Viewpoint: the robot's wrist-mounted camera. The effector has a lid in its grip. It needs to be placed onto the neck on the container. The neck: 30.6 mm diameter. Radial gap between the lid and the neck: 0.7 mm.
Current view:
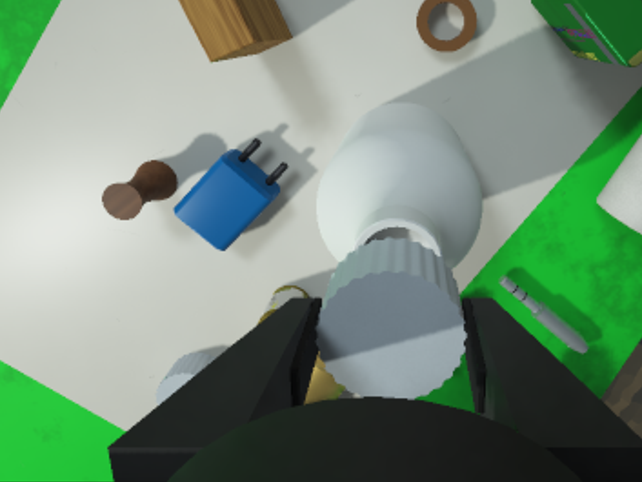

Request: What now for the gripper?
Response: It's lined up and straight, so guide it straight on.
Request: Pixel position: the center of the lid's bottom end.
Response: [393, 298]
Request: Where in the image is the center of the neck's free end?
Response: [396, 261]
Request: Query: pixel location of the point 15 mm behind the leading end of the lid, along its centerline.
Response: [391, 331]
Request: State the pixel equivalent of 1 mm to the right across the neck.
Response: 3.0
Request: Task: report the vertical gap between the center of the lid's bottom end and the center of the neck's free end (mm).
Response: 20.8 mm
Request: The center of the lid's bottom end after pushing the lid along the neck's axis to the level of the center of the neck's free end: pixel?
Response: [395, 261]
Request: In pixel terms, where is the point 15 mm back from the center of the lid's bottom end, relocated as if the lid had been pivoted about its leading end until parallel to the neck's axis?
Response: [391, 332]
